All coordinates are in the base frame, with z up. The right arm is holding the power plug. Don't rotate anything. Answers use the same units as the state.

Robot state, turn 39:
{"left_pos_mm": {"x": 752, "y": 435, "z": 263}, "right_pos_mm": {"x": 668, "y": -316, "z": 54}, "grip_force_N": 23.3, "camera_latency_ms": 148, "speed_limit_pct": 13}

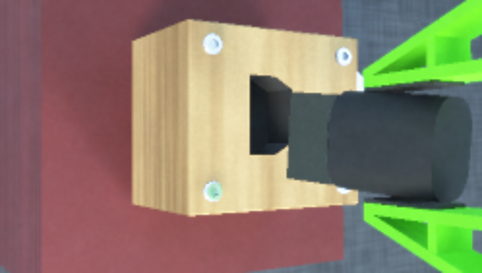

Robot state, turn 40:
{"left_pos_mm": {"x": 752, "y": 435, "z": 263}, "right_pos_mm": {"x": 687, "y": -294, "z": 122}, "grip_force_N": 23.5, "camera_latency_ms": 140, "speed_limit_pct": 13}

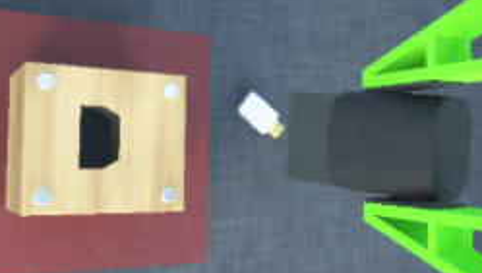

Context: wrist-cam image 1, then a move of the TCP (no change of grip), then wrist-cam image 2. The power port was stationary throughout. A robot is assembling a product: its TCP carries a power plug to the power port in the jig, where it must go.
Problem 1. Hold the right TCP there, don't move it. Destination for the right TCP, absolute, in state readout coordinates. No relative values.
{"x": 687, "y": -294, "z": 122}
